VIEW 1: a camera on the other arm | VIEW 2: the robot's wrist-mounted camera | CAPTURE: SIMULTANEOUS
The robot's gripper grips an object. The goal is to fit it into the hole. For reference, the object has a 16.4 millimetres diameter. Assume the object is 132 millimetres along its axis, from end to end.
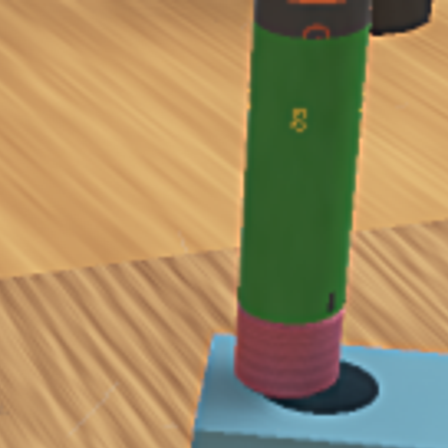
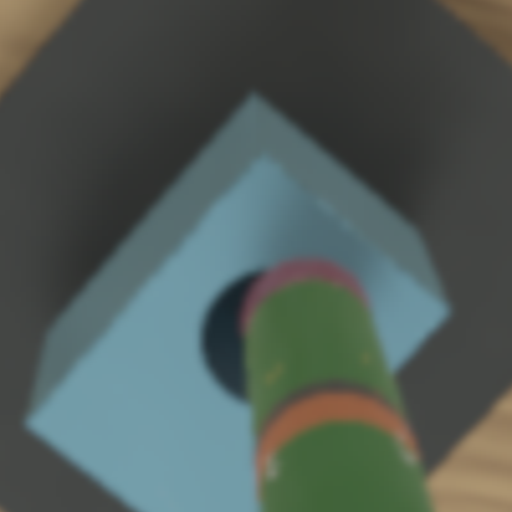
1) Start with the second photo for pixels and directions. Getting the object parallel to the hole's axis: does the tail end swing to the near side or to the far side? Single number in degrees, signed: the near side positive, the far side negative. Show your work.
If it were straight, the object would be seen about 17° from end-on
It's seen about 15° from end-on
Its tail end leans 17 - 15 = 2° to the near side, so its leading end points to the far side
So: -2
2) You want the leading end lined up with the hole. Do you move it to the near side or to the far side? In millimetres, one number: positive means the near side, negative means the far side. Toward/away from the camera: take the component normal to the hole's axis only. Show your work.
The second photo: leading end at [307, 317], hole at [273, 339]
The first photo: leading end at [285, 375], hole at [317, 384]
Let g be the gap along the axis, d the offset away from the second photo's camera, and s the offset to the right in the second photo
s ≈ 4.6 mm
In the second photo it looks -2.3 mm out along the axis: 0.3 g + 0.95 d - 0.03 s = -2.3
In the first photo it looks 0.9 mm out along the axis: 0.89 g + 0.35 d + 0.31 s = 0.9
Solving: g = 0.3 mm, d = -2.4 mm
So: -2.4
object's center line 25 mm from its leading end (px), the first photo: [296, 227]
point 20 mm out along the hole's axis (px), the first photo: [330, 265]
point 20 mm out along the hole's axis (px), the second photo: [279, 388]
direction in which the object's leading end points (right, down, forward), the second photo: [-0.03, -0.37, 0.93]
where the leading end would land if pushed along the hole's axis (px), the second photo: [306, 316]
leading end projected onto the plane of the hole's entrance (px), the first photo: [285, 378]
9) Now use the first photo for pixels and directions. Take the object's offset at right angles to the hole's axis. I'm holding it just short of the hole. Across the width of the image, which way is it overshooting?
To the left.
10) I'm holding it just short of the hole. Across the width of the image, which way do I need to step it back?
To the right.
